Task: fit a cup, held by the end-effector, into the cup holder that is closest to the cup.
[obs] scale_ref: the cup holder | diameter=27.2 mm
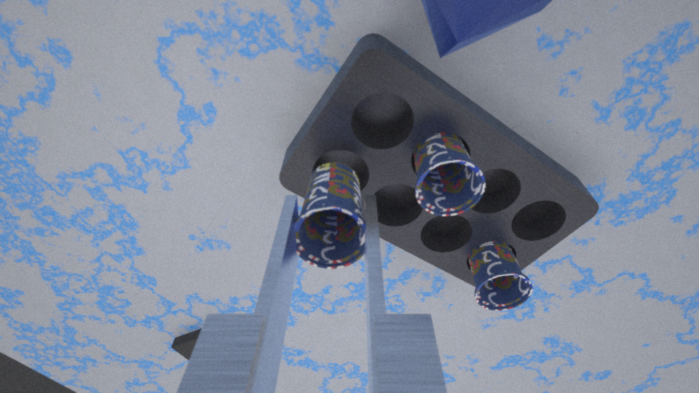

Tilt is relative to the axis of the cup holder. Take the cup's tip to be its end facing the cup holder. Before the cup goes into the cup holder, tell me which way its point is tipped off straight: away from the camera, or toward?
Away
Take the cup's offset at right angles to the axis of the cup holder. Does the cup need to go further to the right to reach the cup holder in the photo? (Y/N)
Y
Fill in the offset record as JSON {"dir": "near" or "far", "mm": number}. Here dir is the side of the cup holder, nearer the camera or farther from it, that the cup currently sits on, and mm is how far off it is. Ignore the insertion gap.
{"dir": "near", "mm": 2.4}
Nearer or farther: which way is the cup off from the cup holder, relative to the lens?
Nearer
